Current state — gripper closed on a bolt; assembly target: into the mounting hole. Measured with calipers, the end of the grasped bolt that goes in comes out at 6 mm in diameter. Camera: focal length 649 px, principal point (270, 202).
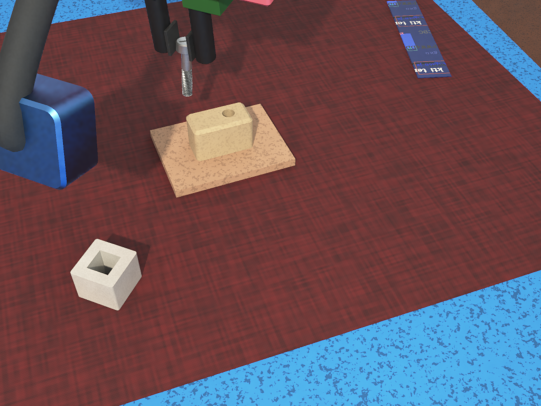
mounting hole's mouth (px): (228, 113)
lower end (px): (187, 94)
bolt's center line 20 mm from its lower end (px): (186, 63)
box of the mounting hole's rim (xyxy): [222, 109, 234, 117]
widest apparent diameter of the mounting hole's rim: 13 px
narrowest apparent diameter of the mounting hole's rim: 8 px
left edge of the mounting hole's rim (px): (222, 113)
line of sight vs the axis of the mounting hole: 52°
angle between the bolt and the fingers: 12°
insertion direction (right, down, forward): [0.00, 0.69, 0.72]
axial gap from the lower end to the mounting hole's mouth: 8.1 mm
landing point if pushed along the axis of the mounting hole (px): (188, 105)

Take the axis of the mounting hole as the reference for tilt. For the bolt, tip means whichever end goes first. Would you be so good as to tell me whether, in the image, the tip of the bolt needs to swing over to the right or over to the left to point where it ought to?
It needs to swing 4° over to the right.

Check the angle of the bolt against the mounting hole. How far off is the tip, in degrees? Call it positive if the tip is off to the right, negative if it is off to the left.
-4°

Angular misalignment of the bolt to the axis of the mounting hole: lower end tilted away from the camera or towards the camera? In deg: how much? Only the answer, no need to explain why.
6° towards

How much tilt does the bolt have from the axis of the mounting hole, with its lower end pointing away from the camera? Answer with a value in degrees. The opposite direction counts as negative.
-6

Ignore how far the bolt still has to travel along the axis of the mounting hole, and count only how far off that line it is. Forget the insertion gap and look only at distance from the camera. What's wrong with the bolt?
Too far from the camera.
